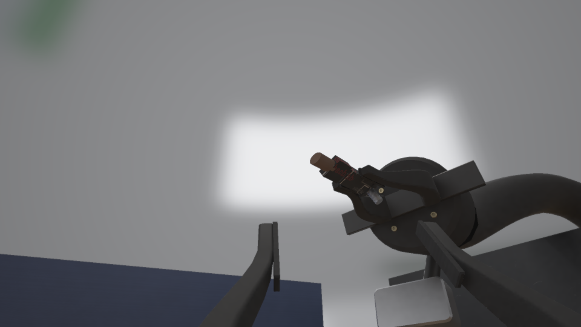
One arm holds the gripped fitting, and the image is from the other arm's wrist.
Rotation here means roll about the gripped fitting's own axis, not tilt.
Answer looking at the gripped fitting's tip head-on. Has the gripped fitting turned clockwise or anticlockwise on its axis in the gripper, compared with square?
anticlockwise
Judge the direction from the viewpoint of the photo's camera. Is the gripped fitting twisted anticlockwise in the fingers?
yes
